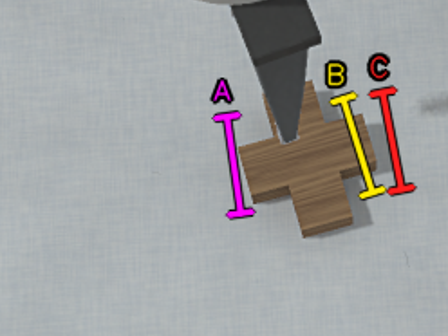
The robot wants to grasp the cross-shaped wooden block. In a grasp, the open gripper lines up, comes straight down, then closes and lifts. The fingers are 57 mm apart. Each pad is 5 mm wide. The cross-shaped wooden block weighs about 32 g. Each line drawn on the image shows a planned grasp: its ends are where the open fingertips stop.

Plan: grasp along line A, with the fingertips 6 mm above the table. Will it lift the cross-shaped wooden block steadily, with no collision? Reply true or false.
false
